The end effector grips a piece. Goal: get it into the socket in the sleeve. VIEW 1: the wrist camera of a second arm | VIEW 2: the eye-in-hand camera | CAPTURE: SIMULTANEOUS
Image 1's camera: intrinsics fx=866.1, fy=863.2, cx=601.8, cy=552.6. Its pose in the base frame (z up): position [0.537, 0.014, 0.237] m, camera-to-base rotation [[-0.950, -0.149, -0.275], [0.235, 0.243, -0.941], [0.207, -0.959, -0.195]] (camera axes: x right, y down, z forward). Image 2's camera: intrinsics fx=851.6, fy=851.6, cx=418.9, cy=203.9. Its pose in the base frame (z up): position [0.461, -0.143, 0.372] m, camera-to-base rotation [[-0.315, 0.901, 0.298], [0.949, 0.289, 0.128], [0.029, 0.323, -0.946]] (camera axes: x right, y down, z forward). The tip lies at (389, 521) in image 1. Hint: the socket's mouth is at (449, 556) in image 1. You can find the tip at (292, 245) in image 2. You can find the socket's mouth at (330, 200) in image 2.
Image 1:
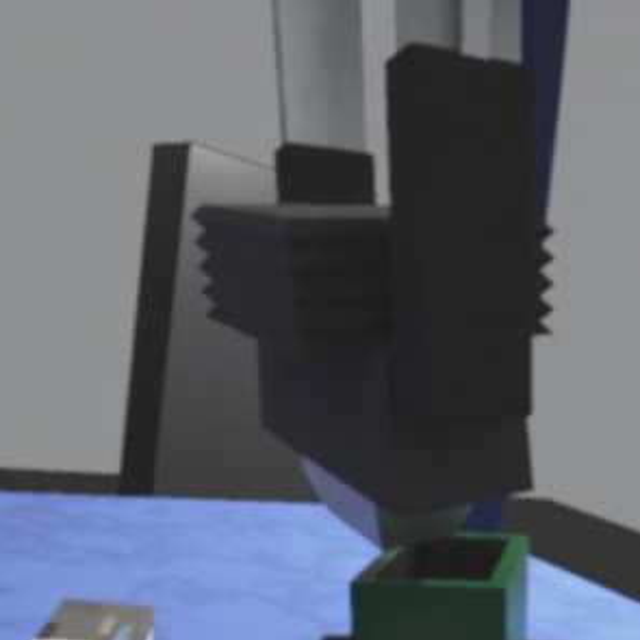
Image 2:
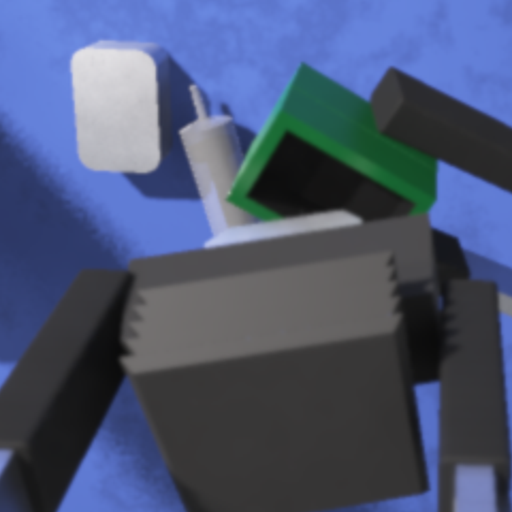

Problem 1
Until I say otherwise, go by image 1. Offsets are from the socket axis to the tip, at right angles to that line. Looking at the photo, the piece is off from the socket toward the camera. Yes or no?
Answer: No

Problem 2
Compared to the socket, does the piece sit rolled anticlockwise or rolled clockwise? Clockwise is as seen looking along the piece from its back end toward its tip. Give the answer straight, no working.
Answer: anticlockwise

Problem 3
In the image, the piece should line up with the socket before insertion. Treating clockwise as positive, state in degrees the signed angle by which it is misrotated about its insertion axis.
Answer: -39°

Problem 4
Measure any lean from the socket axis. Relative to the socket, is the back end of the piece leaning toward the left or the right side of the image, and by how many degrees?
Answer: Toward the left side, 2 degrees

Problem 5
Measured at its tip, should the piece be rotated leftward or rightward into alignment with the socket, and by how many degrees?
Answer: Leftward, 2°

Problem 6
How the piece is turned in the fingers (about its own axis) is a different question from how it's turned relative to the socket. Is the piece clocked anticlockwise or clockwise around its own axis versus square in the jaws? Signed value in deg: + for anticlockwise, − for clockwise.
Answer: 7

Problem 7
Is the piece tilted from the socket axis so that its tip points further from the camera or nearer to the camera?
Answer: further
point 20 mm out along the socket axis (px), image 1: (448, 444)
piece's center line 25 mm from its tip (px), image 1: (380, 384)
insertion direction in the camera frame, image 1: [-0.03, 0.97, 0.24]
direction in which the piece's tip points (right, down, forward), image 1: [-0.03, 0.92, 0.40]
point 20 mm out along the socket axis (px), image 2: (318, 249)
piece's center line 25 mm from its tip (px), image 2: (291, 325)
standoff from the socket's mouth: 5.4 mm
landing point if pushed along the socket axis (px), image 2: (296, 232)
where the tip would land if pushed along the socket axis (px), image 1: (390, 550)
